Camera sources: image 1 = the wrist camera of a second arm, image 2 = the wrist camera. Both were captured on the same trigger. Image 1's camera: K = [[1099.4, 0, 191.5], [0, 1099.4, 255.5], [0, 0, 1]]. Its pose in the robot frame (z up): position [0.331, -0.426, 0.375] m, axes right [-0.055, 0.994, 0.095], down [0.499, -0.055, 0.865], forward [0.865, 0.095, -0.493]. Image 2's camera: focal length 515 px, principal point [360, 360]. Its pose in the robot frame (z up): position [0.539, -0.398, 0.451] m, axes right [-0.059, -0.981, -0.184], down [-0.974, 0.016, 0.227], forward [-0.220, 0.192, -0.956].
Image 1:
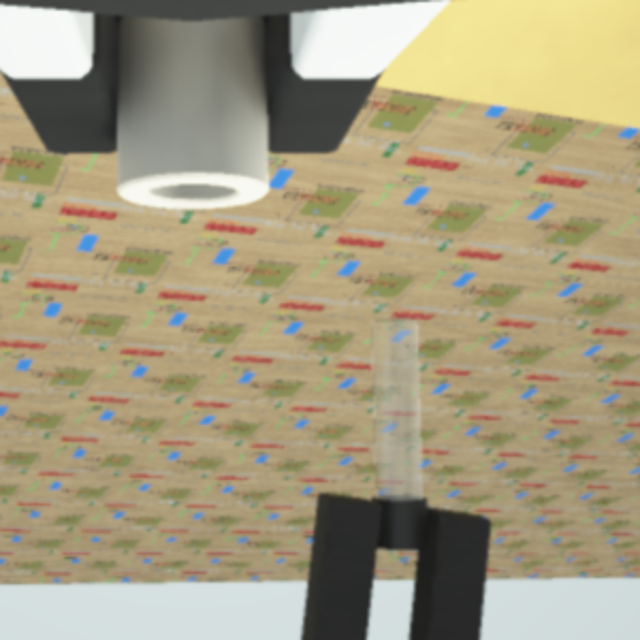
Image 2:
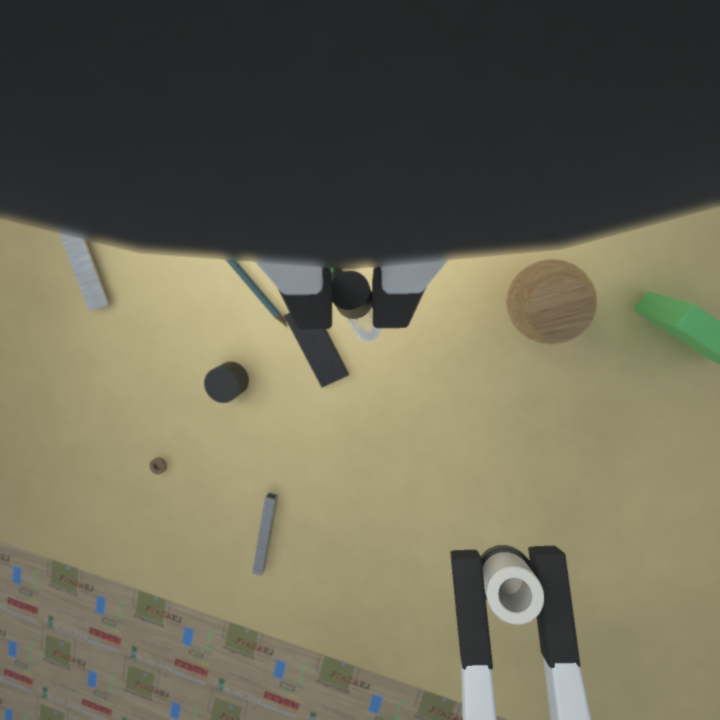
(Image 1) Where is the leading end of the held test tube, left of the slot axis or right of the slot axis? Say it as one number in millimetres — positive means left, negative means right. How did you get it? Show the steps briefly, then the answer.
Tip at [394, 319], slot at [192, 194]
Gap along the axis ≈ 5.8 mm
Pushed straight in, it lands at [393, 288]
Its miss has a component of 185.2 px right
Scale that way ≈ 6.76 px/mm
Offset = 185.2 / 6.76 = 27.4 mm
=> -27.4
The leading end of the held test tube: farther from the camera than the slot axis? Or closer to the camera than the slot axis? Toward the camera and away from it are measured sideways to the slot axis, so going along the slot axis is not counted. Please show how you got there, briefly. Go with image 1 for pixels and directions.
Image 1: tip at [394, 319], slot at [192, 194]
Image 2: tip at [368, 329], slot at [515, 595]
Let g be the gap along the axis, d the offset away from image 1's camera, and s the offset to the right in image 1
s ≈ 27.4 mm
In image 1 it looks 23.6 mm out along the axis: 0.98 g + 0.21 d - 0.02 s = 23.6
In image 2 it looks -86.7 mm out along the axis: 0.31 g - 0.91 d - 0.27 s = -86.7
Solving: g = 5.6 mm, d = 89.0 mm
=> Farther
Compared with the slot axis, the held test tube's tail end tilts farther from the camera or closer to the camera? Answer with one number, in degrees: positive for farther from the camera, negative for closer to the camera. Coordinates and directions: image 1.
2
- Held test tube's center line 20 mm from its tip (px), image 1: [397, 428]
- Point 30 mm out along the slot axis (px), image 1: [194, 470]
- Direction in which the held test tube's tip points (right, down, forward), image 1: [0.00, -0.99, 0.12]
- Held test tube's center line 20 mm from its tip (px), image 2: [360, 312]
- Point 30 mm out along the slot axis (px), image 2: [535, 633]
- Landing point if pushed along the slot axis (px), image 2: [370, 332]
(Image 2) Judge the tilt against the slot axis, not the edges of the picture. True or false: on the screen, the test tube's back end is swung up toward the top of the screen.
True
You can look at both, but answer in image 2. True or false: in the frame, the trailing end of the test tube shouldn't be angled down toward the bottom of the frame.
False
